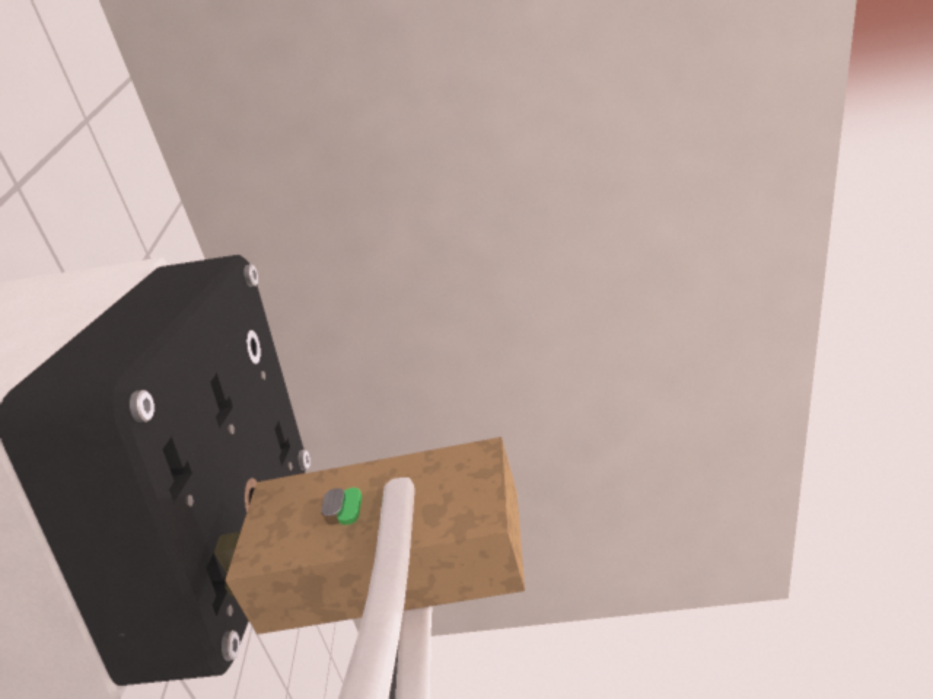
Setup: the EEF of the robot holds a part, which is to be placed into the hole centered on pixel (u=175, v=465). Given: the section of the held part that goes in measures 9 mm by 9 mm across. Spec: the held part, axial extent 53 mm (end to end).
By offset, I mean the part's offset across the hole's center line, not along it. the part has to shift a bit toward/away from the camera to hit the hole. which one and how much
toward, 10 mm
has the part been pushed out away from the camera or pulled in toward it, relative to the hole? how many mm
pushed out away from the camera, 10 mm
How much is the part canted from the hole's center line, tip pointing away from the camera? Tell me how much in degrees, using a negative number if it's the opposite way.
+2.4
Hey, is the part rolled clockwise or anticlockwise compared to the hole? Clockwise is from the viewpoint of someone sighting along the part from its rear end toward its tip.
anticlockwise
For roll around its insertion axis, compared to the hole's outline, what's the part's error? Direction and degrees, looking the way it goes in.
Counterclockwise 8.6°
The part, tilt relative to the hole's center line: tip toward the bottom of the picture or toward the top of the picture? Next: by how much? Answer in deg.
down, 3.2 degrees
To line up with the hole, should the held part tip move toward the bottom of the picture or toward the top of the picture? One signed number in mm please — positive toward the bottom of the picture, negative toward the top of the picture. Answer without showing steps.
-18
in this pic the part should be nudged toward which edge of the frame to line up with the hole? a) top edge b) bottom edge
a
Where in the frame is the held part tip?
(226, 560)
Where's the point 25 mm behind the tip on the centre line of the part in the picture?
(357, 537)
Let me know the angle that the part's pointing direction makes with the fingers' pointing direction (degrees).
90.3 degrees
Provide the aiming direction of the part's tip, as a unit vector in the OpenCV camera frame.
[-0.97, 0.20, 0.12]
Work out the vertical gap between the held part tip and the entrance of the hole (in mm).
4 mm
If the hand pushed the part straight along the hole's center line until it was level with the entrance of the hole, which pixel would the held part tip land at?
(206, 562)
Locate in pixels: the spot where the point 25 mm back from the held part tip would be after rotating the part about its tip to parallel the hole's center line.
(360, 544)
